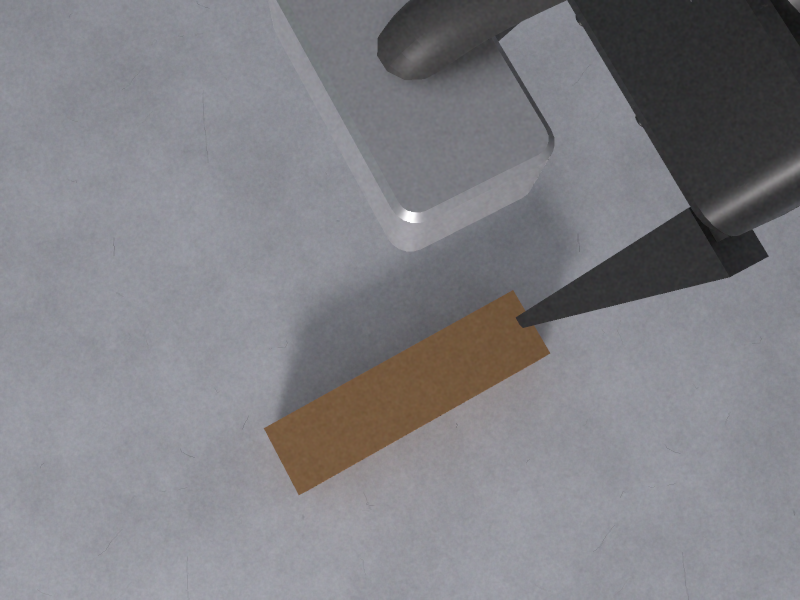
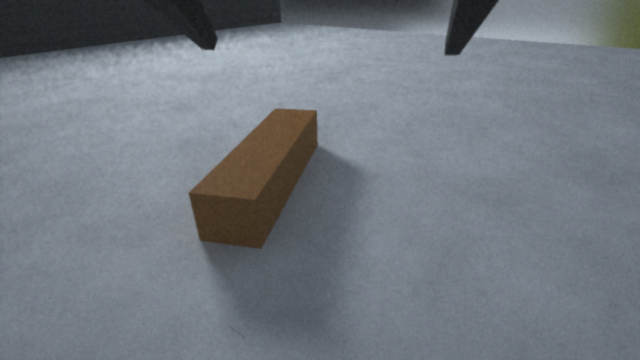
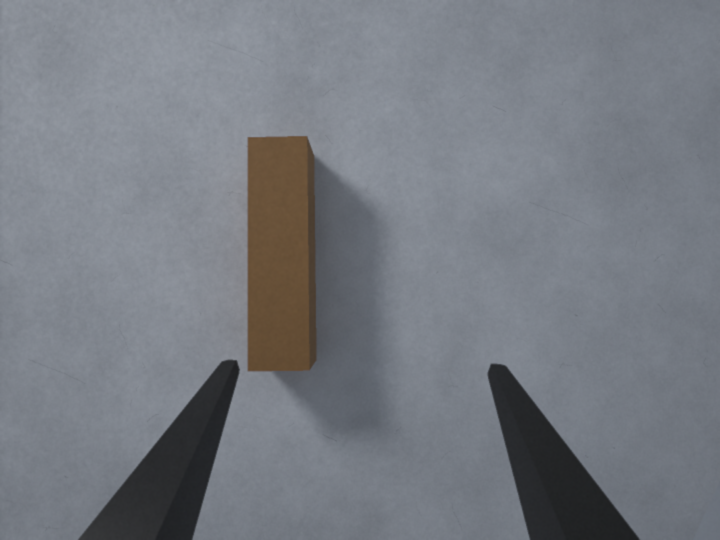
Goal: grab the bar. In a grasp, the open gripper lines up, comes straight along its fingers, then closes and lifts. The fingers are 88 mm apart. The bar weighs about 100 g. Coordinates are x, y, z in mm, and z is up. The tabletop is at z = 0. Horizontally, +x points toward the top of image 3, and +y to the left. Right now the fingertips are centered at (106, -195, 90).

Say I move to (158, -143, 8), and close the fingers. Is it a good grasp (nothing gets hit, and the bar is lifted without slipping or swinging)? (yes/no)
yes

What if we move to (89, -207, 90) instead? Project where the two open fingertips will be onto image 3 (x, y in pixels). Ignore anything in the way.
(269, 415) and (522, 419)

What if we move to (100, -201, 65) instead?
(271, 366) and (480, 369)

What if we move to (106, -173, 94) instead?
(169, 367) and (427, 371)
